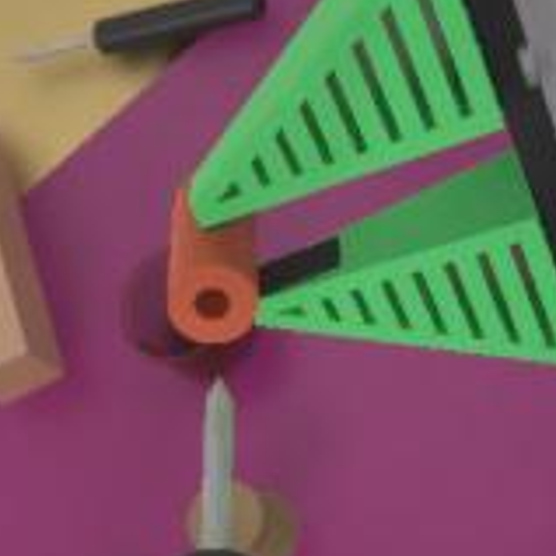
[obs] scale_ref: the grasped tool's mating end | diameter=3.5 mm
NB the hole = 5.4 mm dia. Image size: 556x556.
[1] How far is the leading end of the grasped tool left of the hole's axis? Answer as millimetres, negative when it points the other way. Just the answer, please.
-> -1.2
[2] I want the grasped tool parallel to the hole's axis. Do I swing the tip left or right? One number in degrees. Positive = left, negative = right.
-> 0.0
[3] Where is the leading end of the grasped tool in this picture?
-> [219, 378]
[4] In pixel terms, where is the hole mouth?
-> [212, 305]
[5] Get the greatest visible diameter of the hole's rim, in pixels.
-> 37 px
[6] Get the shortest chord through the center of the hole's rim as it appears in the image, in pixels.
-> 32 px
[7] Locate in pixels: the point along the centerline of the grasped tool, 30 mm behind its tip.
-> [216, 530]
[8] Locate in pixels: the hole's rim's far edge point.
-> [212, 321]
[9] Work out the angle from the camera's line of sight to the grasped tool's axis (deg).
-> 36.3°
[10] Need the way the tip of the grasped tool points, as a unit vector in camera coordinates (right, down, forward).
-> [0.02, -0.71, 0.70]
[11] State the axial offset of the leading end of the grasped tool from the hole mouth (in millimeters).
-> 18.5 mm
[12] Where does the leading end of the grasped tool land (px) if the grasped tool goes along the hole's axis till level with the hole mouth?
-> [220, 302]
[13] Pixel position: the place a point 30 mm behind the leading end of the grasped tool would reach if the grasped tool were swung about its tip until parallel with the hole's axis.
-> [216, 530]
